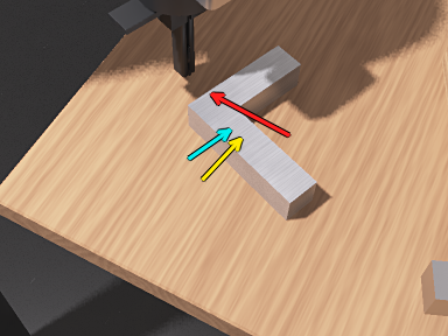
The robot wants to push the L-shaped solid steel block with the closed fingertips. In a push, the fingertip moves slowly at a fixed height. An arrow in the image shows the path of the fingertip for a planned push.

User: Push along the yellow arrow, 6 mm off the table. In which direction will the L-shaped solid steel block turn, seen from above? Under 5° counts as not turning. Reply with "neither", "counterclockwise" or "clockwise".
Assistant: neither
